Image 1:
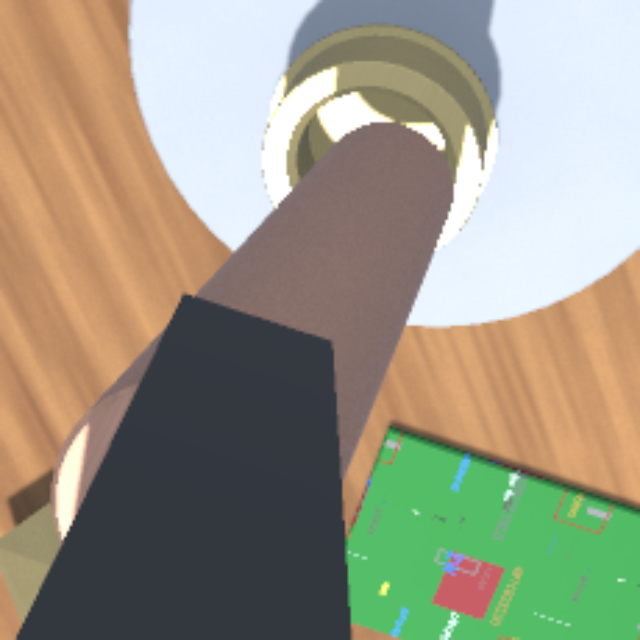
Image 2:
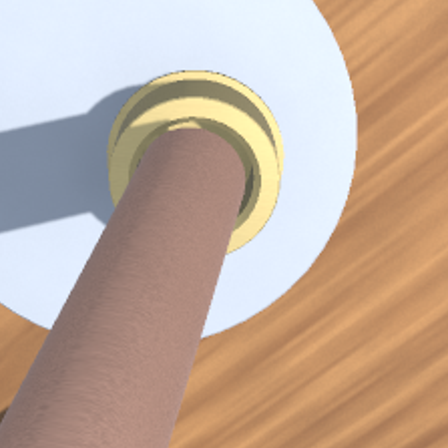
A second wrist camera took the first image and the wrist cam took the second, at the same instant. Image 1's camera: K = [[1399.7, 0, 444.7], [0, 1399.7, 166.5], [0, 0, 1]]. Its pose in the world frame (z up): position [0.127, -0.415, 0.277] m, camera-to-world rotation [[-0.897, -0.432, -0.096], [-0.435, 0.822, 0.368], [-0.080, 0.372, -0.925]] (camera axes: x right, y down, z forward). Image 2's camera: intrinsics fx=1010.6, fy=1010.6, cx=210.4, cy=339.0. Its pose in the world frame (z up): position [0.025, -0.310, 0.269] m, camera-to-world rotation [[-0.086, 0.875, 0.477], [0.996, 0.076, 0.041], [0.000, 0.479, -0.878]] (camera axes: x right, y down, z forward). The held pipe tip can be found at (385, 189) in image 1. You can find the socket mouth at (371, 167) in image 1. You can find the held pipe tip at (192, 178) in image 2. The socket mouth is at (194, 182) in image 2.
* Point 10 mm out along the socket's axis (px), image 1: (364, 187)
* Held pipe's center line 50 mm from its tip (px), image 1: (340, 260)
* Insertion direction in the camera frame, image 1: [0.08, -0.37, 0.92]
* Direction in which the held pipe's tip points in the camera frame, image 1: [0.10, -0.21, 0.97]
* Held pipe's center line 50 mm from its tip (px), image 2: (151, 277)
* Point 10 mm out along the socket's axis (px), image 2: (193, 196)
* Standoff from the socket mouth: 8.2 mm
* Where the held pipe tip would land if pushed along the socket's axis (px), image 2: (193, 167)
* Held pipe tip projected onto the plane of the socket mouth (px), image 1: (390, 173)
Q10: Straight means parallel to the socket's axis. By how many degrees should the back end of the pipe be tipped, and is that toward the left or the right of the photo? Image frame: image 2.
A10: 8.6°, toward the right.
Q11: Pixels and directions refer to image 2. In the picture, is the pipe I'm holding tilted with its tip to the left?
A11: No
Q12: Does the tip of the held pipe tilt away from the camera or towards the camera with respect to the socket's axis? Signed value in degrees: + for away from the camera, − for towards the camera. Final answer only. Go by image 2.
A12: -5.0
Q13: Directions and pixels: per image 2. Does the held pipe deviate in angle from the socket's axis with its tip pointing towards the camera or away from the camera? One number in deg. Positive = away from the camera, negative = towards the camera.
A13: -5.0
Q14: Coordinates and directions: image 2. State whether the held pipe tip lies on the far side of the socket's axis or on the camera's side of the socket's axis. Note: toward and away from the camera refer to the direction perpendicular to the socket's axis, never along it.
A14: Camera's side
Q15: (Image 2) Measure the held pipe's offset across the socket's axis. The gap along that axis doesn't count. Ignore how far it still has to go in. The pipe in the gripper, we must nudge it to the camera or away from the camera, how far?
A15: Away from the camera, 3.9 mm.
